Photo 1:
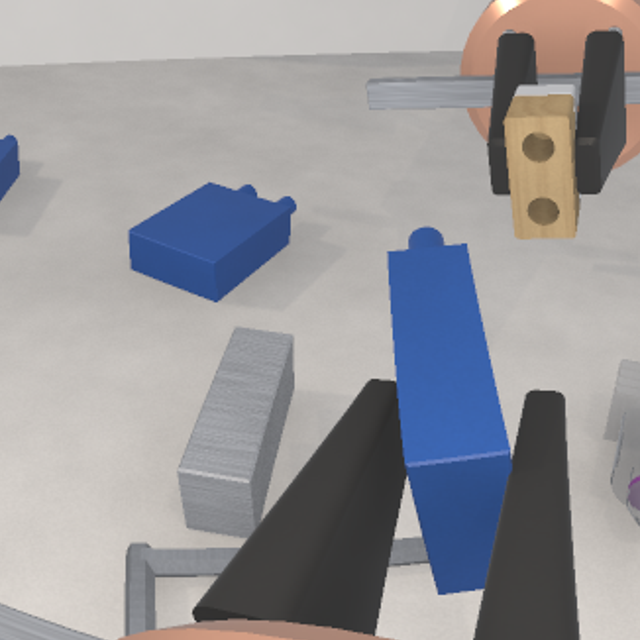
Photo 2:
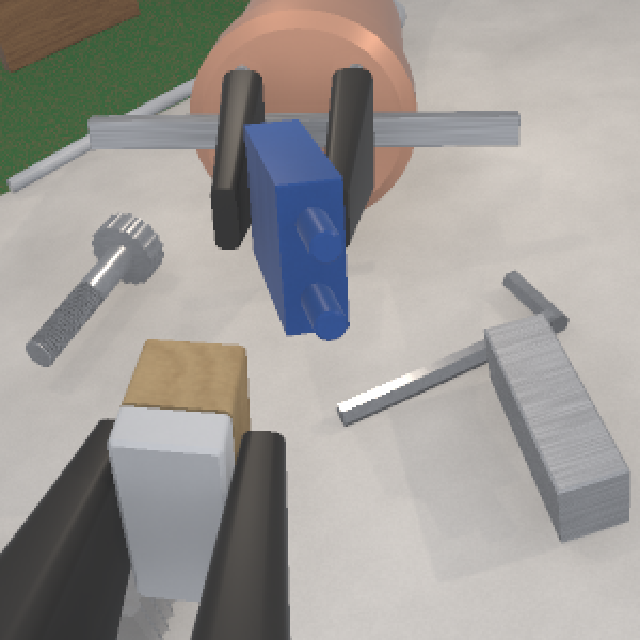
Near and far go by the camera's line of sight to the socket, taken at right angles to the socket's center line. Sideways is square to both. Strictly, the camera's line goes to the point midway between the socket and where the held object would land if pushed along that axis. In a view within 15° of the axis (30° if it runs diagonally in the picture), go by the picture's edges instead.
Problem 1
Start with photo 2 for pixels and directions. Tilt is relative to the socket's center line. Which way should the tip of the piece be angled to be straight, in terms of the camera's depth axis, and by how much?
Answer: Away from the camera, 10°
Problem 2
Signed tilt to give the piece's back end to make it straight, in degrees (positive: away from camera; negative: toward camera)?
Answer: -10°
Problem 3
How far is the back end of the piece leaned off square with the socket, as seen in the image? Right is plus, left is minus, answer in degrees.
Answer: -15°
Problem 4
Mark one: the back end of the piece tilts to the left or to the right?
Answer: left
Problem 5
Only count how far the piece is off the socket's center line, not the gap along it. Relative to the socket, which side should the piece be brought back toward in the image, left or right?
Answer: Left
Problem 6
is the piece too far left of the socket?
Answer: no
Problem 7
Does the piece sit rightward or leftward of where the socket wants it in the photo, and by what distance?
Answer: Rightward, 18.2 mm
